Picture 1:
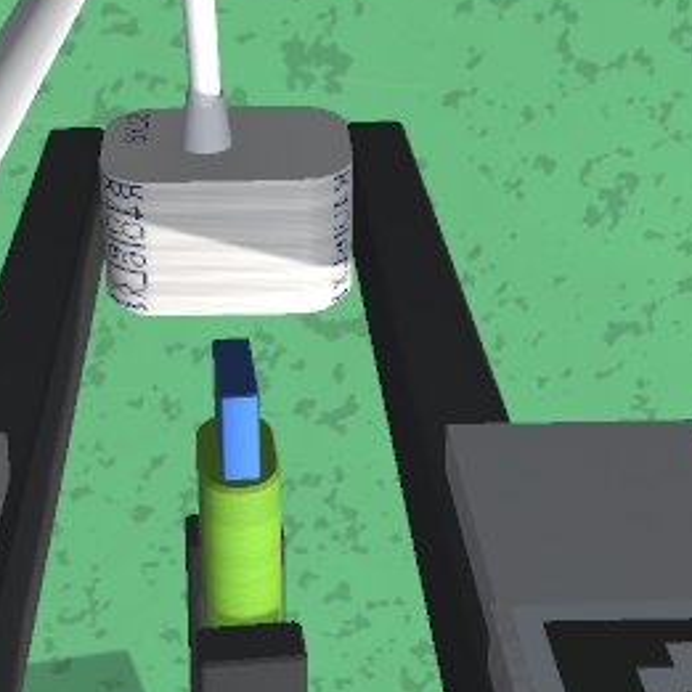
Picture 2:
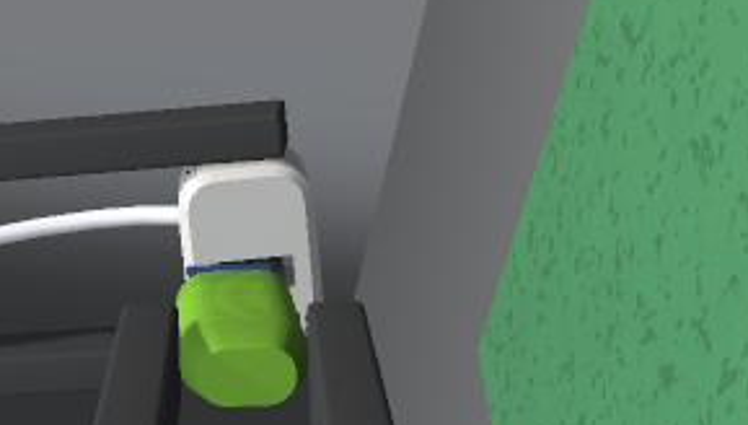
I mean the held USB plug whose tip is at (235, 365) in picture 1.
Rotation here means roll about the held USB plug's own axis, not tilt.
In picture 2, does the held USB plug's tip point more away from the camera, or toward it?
away
